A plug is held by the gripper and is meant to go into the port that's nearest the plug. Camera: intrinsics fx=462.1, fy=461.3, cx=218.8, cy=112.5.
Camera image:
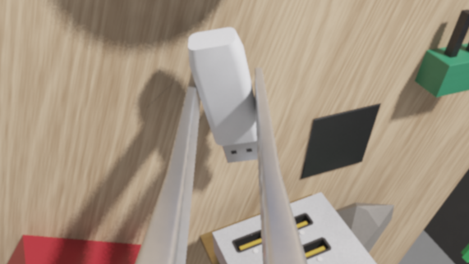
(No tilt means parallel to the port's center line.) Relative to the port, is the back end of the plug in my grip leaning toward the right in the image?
No
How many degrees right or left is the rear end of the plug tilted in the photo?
9° left.
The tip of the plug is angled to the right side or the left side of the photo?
It is angled to the right side.
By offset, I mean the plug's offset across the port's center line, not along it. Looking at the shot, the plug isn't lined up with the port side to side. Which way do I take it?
Right
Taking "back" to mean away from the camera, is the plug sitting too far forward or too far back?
too far back
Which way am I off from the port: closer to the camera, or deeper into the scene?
Deeper into the scene.
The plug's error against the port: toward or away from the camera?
Away
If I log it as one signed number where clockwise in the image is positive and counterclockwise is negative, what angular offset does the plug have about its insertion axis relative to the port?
24°
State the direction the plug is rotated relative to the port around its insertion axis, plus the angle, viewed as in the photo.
clockwise, 24°
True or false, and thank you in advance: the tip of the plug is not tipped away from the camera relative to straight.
False
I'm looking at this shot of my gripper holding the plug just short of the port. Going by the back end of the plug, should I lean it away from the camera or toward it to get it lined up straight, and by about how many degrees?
Away from the camera, 6°
